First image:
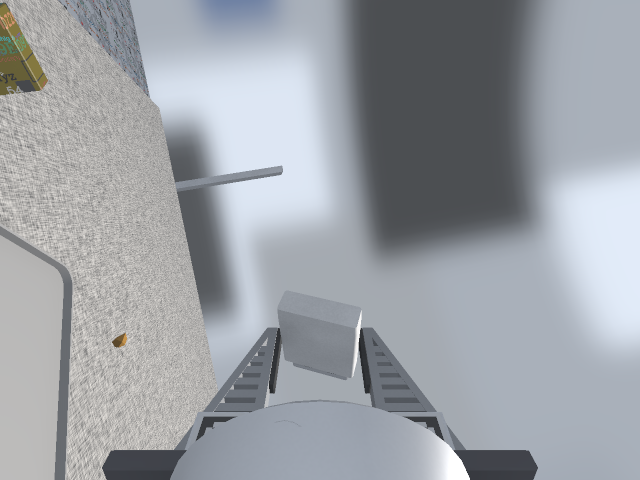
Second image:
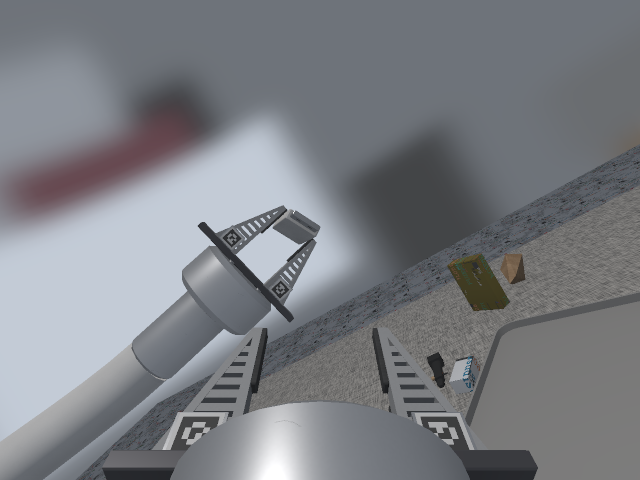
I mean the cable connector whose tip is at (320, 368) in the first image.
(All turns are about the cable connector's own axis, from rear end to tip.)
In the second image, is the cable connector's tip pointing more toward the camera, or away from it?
toward

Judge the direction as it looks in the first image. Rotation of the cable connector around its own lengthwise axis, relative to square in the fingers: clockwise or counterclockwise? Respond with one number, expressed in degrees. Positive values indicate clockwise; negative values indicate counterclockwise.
17

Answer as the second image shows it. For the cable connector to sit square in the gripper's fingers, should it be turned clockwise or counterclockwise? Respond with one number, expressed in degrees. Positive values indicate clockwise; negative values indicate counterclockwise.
17
